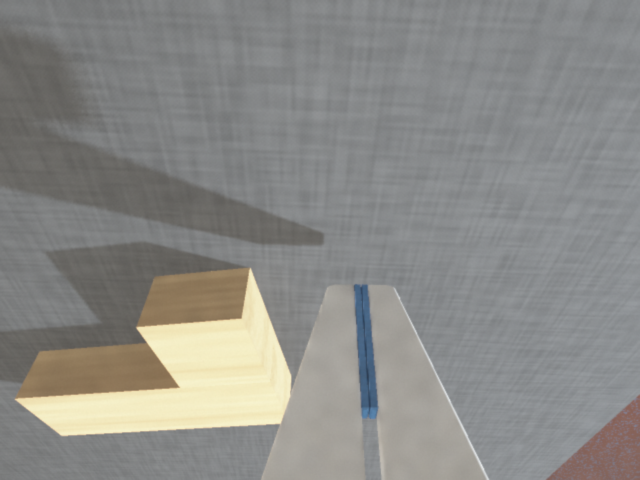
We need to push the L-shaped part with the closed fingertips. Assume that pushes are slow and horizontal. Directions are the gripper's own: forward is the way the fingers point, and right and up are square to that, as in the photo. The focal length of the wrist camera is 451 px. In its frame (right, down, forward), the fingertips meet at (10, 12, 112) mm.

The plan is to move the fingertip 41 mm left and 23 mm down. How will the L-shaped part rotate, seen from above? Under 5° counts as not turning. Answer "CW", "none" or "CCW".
CCW

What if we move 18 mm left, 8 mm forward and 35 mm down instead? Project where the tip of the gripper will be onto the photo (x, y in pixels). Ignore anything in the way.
(293, 341)

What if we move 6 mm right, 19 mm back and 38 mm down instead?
(376, 432)

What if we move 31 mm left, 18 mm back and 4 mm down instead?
(226, 358)
